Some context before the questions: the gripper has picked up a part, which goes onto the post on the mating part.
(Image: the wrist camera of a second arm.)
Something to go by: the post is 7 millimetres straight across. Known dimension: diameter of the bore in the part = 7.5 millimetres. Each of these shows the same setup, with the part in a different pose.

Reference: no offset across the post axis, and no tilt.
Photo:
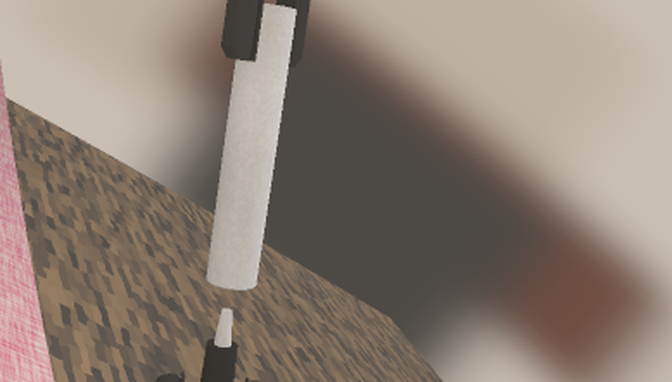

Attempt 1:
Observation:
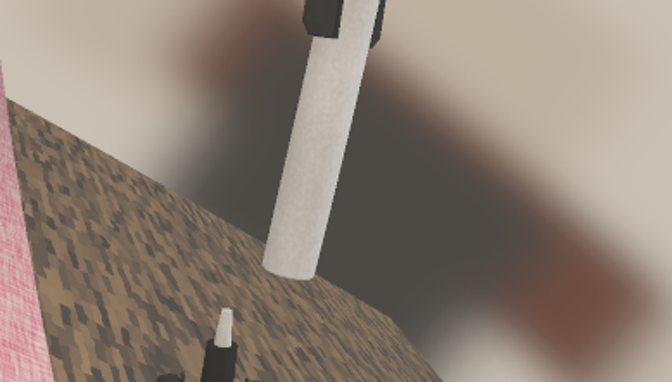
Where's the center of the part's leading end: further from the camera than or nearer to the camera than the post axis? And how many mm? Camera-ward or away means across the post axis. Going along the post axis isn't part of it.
7.5 mm nearer

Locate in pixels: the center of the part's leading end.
(287, 271)

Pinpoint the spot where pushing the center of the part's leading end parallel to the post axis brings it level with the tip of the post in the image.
(278, 330)

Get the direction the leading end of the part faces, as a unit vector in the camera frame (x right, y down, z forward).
[-0.21, 0.93, 0.32]

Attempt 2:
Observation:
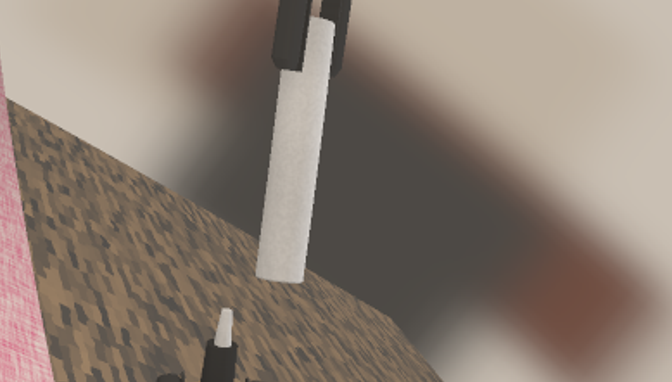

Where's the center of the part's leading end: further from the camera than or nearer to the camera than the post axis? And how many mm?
7.3 mm further

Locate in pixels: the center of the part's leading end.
(278, 279)

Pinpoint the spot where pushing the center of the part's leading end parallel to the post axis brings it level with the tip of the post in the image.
(274, 305)

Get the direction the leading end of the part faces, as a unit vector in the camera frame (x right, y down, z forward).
[-0.12, 0.98, 0.14]

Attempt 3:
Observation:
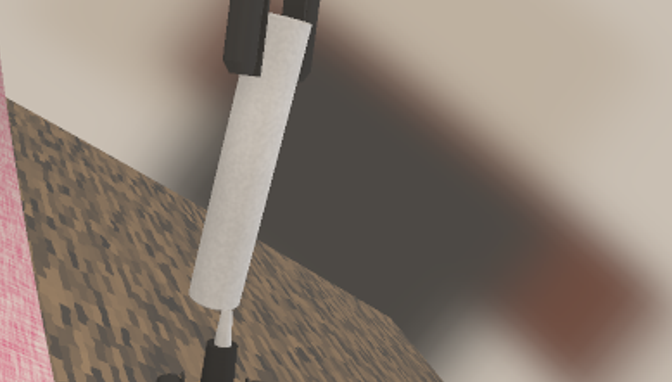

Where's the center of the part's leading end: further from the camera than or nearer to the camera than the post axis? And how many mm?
5.6 mm nearer

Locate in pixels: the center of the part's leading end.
(213, 298)

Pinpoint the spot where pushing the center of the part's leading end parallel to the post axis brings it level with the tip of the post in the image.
(211, 317)

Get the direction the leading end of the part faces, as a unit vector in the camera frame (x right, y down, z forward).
[-0.23, 0.88, 0.42]

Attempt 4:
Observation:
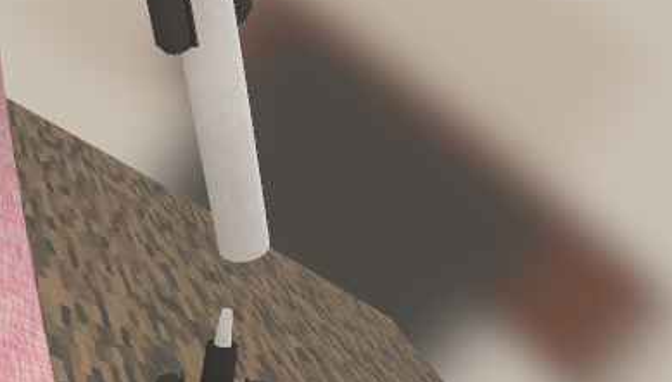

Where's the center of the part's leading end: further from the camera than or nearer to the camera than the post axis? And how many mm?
1.4 mm nearer

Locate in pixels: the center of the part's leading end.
(244, 248)

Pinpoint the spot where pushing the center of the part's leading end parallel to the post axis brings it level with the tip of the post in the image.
(235, 313)

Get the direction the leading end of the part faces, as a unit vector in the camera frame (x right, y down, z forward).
[0.15, 0.78, 0.61]

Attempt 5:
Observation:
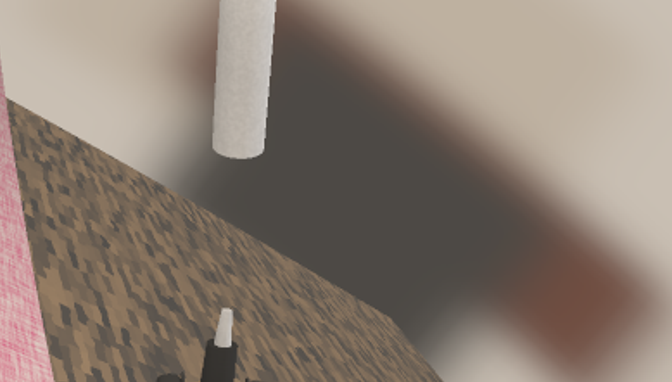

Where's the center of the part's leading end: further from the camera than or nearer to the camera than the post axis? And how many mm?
1.7 mm further

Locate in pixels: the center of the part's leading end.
(237, 148)

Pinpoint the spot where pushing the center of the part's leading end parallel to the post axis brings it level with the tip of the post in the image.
(216, 305)

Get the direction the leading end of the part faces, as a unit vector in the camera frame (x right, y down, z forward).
[-0.06, 0.82, 0.57]

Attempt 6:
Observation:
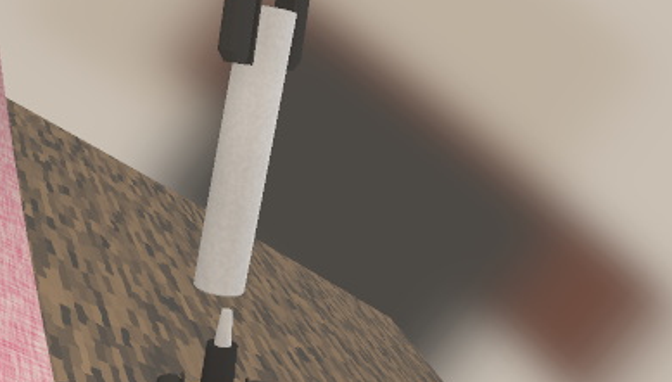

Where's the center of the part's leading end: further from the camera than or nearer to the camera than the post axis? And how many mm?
2.8 mm nearer

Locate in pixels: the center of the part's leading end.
(218, 288)

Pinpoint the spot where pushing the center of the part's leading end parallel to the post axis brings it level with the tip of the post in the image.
(215, 313)

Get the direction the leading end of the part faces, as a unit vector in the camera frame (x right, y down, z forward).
[-0.18, 0.94, 0.30]

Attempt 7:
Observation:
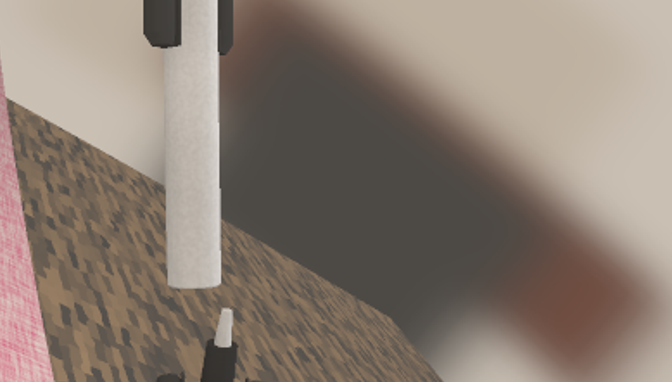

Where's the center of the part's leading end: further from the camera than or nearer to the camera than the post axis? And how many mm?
9.7 mm nearer

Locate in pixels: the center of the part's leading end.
(194, 285)

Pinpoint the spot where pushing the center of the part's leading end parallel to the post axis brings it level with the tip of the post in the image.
(189, 321)

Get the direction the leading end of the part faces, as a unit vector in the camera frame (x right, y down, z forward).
[0.01, 0.98, 0.17]
